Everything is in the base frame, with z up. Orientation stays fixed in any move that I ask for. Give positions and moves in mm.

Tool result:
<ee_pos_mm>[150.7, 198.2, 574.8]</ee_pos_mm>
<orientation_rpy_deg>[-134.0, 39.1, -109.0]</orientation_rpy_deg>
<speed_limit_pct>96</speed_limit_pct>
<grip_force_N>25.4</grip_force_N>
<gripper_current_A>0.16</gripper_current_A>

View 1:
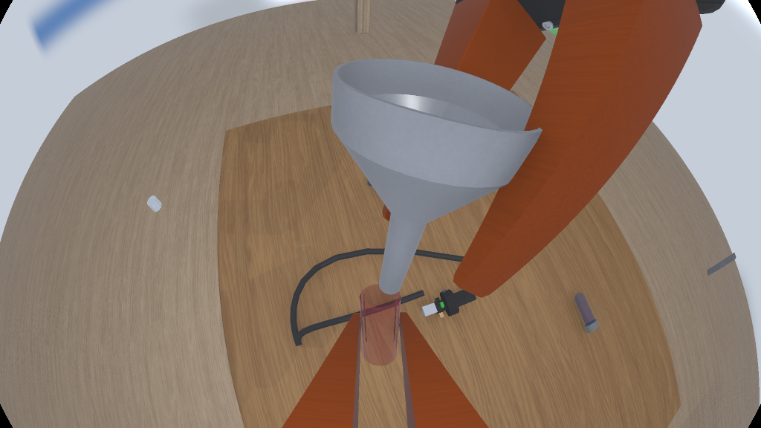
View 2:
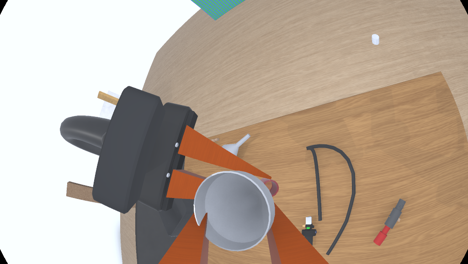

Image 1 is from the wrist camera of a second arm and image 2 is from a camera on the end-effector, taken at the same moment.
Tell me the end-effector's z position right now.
574.8 mm
